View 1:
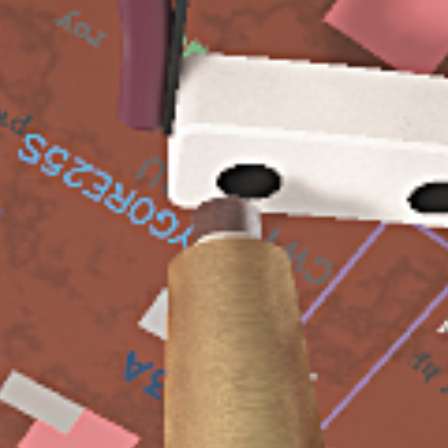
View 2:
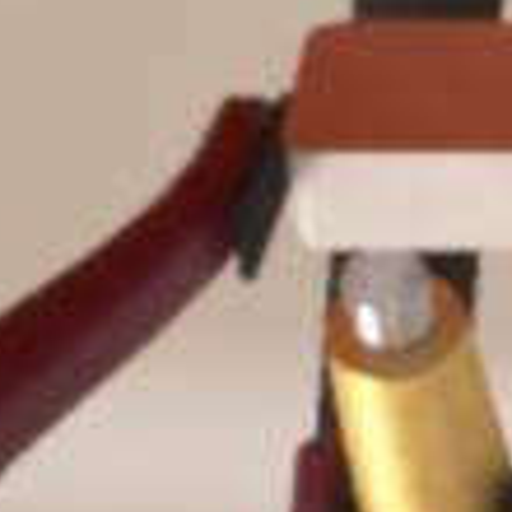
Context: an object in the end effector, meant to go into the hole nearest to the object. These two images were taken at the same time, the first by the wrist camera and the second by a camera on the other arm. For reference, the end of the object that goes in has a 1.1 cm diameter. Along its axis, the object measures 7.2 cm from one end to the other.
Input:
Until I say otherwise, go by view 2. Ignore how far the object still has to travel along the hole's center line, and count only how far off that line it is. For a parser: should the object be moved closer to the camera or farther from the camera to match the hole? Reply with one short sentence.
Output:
It should be moved farther from the camera.

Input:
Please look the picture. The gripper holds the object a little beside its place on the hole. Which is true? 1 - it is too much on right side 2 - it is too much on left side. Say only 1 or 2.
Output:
2

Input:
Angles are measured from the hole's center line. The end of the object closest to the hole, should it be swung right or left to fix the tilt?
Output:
It should be swung right.

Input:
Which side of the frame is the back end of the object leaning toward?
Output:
Right

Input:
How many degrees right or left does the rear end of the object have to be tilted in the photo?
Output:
4° left.
